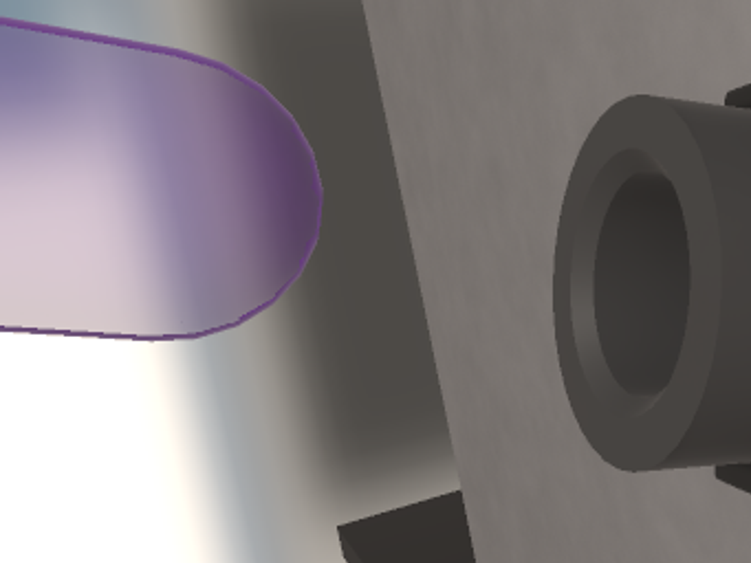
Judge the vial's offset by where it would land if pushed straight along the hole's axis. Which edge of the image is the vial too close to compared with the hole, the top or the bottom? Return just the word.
top

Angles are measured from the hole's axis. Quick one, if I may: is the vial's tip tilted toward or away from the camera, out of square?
Toward

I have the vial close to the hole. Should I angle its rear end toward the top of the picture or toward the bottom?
Bottom

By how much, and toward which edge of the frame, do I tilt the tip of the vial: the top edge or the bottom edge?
4° toward the top edge

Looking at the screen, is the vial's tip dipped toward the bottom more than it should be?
Yes

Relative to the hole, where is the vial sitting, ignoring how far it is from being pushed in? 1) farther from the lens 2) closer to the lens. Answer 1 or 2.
2
